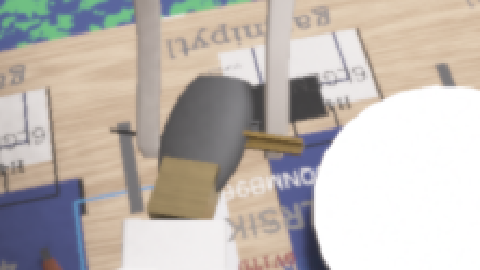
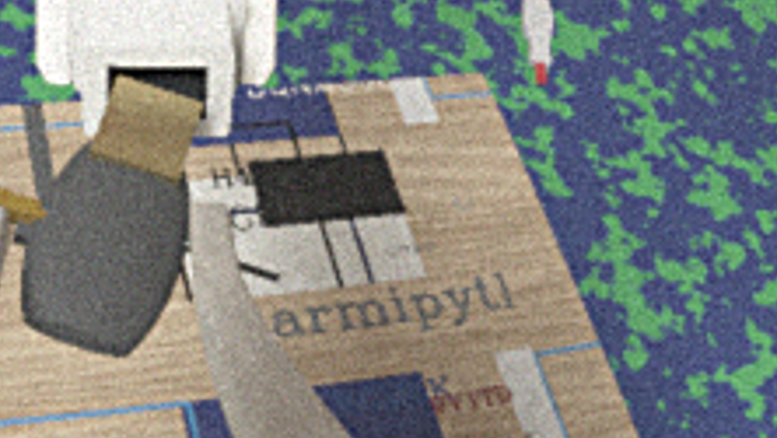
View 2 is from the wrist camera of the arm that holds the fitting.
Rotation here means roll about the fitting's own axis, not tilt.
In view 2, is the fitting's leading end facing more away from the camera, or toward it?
Away

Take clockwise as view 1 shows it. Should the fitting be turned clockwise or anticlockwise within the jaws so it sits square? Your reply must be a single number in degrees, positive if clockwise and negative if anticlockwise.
10.1

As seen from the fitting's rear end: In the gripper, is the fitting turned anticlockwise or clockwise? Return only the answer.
Clockwise

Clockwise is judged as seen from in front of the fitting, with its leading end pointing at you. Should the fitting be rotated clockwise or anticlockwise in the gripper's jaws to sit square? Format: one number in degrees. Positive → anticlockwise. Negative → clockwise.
-10.1
